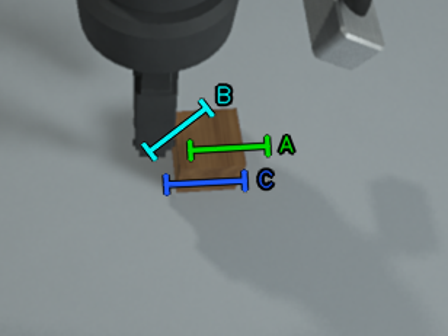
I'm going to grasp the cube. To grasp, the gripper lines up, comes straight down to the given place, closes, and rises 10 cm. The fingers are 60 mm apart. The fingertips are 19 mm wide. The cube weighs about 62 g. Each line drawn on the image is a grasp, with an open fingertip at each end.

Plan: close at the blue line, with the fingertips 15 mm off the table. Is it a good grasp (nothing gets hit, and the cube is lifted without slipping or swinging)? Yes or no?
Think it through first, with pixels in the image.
Open fingertips: (166, 184) and (244, 180)
Way in: clear.
The fingers overlap it by 32 mm from their tips.
Width at the pads: 46 mm
Once gripped, the pads press on it head-on.
Weight: about 62 g
Center of mass: (205, 151), 21 mm horizontally from the middle of where it's gripped
The pads can hold that.
Answer: Yes
